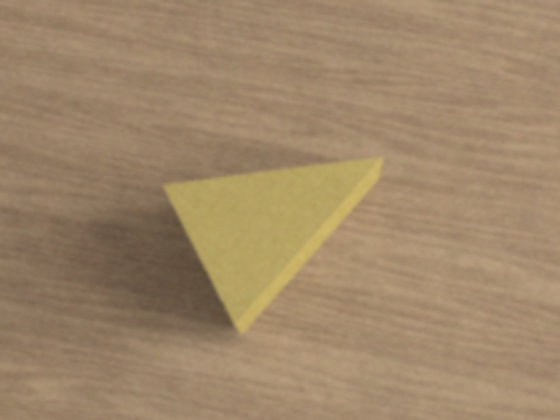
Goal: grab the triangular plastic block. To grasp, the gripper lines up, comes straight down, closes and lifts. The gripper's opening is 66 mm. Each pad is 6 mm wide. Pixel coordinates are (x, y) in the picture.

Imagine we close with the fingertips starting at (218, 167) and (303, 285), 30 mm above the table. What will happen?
It's held firmly, and lifts cleanly.
